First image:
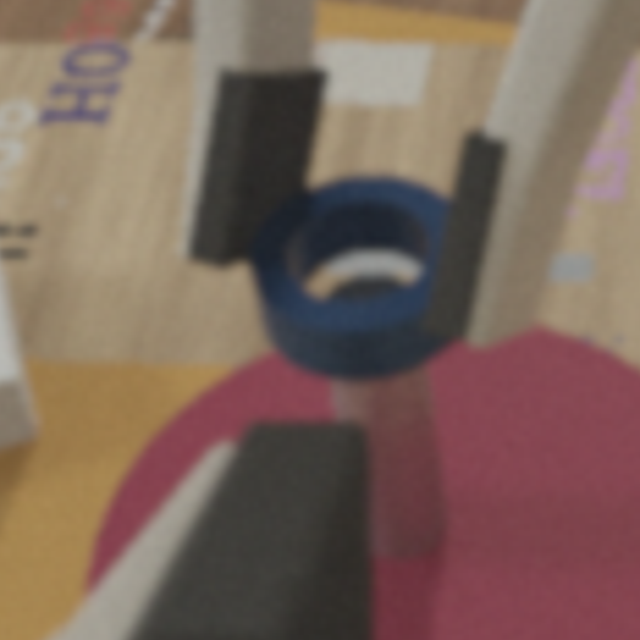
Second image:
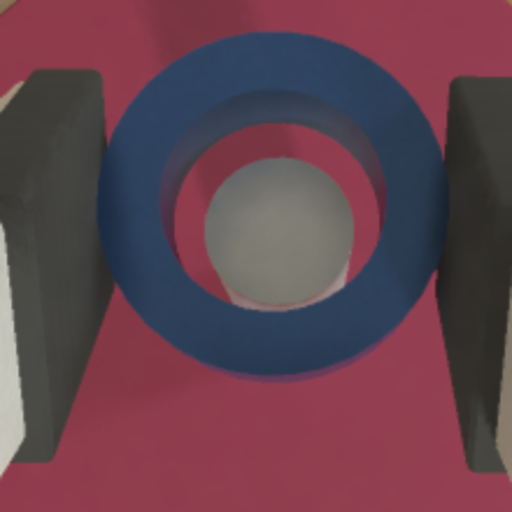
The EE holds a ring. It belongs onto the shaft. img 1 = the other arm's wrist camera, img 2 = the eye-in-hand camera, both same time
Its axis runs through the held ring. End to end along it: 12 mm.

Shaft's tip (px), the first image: (368, 308)
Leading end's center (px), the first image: (367, 302)
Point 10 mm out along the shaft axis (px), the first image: (361, 263)
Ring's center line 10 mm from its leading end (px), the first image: (359, 257)
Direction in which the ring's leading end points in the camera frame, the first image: [0.03, 0.55, 0.83]
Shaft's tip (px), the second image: (279, 229)
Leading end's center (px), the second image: (276, 222)
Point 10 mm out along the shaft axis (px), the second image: (276, 210)
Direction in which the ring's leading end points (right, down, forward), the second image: [0.01, 0.21, 0.98]
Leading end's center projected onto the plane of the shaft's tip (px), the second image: (277, 225)
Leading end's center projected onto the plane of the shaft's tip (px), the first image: (368, 311)
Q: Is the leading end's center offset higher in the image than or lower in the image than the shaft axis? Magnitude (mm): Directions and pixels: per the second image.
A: 0.5 mm higher
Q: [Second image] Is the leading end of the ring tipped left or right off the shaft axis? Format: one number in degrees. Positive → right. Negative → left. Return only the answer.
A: 0.0
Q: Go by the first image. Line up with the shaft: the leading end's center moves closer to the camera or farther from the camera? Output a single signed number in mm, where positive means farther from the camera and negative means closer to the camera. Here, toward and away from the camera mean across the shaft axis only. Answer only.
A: +0.5
